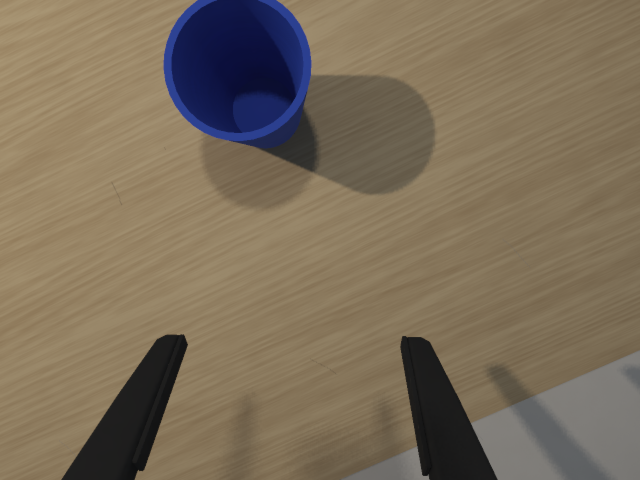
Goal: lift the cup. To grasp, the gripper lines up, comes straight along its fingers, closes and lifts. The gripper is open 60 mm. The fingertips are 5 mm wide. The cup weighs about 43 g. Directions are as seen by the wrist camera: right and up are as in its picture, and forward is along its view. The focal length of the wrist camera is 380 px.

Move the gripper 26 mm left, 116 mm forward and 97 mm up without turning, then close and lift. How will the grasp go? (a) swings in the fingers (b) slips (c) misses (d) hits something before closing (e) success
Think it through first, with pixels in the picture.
Open fingertips: (211, 122) and (313, 121)
Their height above the table: 16 mm
Way in: clear.
The fingers overlap it by 35 mm from their tips.
Width at the pads: 46 mm
Once gripped, the pads press on it about 20° from head-on.
Weight: about 43 g
Center of mass: (254, 93)
The pads can hold that.
Answer: e

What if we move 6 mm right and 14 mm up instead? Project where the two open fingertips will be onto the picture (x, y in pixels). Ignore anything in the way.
(206, 290) and (421, 292)

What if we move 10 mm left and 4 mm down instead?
(151, 354) and (365, 356)

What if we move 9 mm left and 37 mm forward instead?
(196, 313) and (355, 314)

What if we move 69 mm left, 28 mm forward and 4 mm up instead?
(21, 308) and (188, 309)

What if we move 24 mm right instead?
(271, 339) and (487, 341)

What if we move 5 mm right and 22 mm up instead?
(203, 262) and (418, 262)

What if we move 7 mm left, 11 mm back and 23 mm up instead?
(143, 259) and (383, 260)
